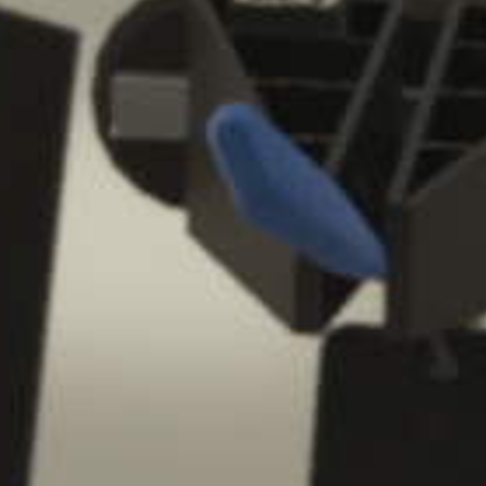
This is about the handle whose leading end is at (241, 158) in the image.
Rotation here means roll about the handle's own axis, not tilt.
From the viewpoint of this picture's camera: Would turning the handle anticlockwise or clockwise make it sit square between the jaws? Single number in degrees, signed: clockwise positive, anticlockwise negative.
28
